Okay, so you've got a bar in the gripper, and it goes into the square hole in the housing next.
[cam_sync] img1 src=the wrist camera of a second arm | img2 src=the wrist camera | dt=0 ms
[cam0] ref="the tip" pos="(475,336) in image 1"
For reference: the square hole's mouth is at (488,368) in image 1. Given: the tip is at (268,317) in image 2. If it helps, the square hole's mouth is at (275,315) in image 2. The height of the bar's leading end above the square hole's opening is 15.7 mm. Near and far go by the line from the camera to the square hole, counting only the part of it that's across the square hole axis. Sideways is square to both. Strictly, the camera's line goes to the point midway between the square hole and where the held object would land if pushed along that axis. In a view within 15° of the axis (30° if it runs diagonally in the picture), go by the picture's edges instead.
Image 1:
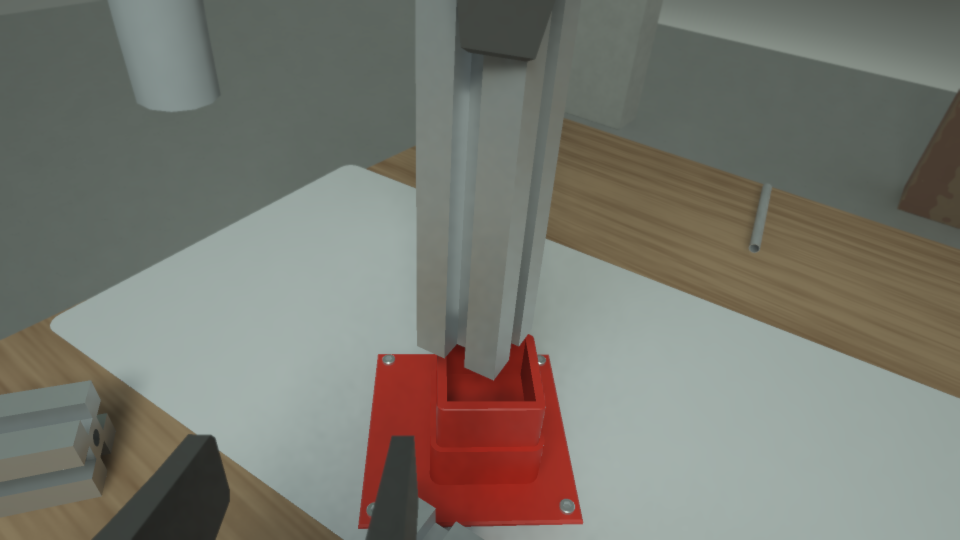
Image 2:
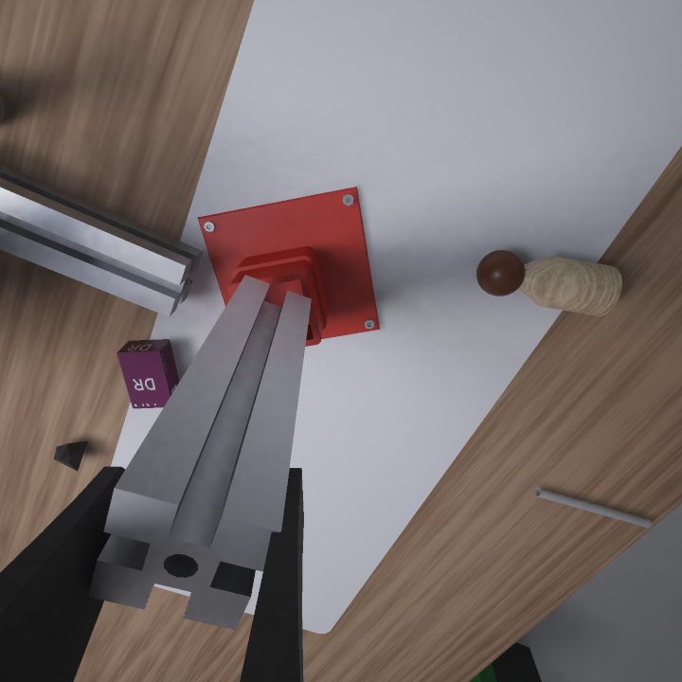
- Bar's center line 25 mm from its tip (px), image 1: (480,280)
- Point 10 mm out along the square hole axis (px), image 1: (490,349)
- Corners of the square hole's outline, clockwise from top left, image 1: (446,338), (525,339), (536,401), (447,401)
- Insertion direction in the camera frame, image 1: [-0.07, 0.80, 0.60]
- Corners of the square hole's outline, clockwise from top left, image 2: (235,290), (299,279), (313,339), (252,349)
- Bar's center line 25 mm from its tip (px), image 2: (259,340)
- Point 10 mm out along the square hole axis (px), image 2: (272,323)
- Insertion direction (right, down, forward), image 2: [0.00, -0.43, 0.90]
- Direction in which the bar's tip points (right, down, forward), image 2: [-0.02, -0.42, 0.91]
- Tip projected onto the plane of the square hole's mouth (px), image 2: (273,304)
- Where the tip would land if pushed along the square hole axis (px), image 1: (473,367)
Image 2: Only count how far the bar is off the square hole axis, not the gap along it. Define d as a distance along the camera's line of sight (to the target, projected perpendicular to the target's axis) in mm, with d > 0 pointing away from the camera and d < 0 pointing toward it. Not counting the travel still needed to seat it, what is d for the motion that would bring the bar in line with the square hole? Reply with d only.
5.0
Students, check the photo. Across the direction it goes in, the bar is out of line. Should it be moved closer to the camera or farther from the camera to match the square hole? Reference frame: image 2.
Farther
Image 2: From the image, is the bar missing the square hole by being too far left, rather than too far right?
Yes
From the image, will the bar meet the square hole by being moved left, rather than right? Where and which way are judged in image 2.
No
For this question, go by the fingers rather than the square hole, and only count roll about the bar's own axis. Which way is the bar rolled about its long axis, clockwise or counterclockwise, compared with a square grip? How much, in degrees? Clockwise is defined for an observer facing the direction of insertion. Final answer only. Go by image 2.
21° clockwise
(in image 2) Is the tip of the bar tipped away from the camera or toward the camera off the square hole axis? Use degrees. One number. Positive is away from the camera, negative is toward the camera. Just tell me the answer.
+1
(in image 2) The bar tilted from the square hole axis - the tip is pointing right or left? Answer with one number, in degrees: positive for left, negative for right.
+1
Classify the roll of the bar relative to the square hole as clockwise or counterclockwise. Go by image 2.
Clockwise
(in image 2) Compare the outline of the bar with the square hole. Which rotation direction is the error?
Clockwise
